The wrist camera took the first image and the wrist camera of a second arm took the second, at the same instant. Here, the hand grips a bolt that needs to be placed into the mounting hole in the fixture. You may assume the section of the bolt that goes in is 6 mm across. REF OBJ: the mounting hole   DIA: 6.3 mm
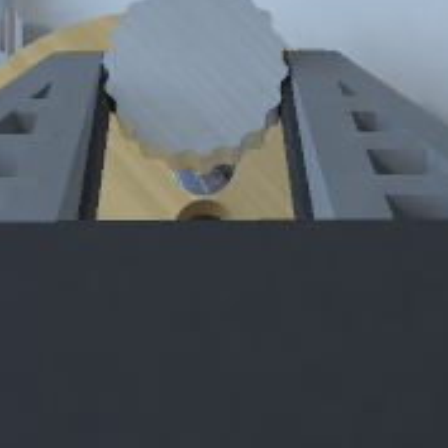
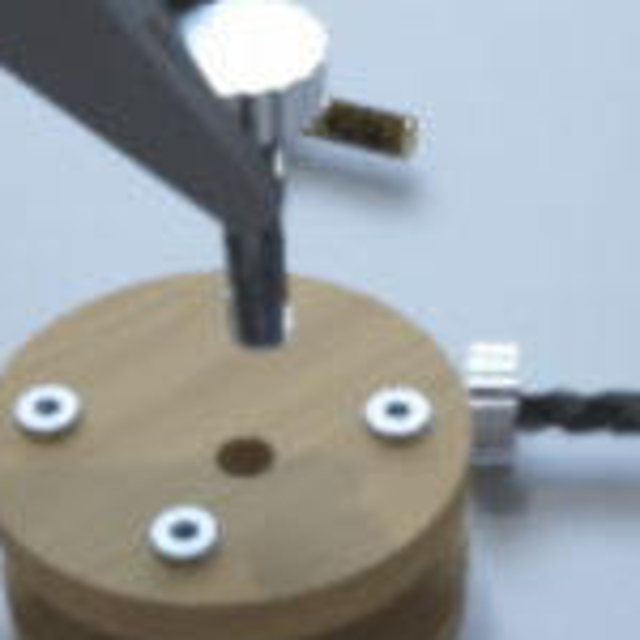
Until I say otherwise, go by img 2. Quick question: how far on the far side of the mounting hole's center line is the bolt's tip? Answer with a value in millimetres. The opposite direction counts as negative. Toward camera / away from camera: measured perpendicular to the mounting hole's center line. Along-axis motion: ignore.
-0.3
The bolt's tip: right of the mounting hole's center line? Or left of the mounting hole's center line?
Right
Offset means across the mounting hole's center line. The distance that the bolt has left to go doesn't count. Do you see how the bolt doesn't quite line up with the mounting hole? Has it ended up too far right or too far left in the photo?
It's ended up too far right.
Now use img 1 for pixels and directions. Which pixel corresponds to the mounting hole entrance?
(204, 230)
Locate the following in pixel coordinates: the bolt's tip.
(203, 165)
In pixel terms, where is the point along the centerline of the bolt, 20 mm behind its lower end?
(198, 102)
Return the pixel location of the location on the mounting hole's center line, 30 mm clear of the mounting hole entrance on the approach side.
(203, 150)
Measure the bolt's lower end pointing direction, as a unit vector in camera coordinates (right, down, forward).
[0.01, 0.42, 0.91]
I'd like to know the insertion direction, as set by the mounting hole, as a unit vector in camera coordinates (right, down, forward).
[0.00, 0.41, 0.91]
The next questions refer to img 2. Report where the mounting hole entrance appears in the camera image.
(245, 457)
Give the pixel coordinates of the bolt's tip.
(260, 334)
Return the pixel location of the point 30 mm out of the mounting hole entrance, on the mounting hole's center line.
(223, 206)
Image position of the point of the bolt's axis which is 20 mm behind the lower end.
(247, 150)
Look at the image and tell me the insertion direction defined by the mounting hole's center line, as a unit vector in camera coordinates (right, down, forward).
[0.01, 0.61, 0.80]
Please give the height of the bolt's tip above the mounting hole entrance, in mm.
15.6
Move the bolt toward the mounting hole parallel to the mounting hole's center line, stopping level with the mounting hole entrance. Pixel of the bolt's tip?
(269, 457)
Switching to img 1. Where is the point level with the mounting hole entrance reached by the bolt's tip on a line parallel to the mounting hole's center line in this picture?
(203, 206)
